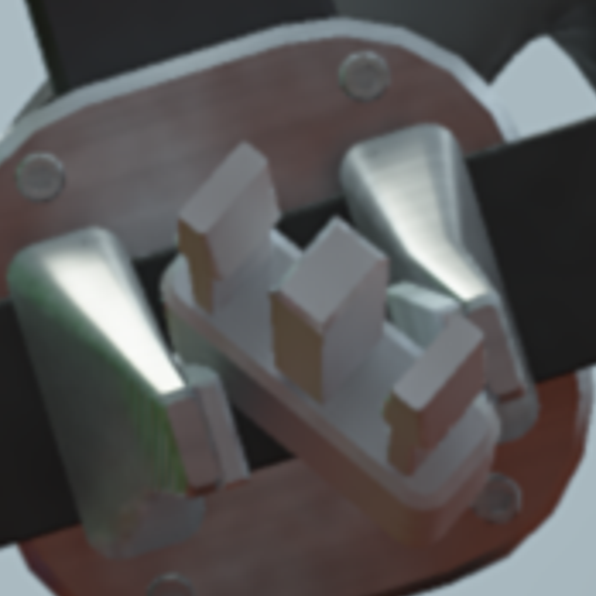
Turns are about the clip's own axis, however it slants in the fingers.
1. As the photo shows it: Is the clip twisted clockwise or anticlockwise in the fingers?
Anticlockwise
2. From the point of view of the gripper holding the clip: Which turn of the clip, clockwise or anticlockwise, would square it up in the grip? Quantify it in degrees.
32° anticlockwise
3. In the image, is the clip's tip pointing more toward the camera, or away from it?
Toward
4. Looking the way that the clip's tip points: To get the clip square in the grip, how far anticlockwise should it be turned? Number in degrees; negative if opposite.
32
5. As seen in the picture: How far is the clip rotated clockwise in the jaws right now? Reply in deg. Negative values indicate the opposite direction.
-32
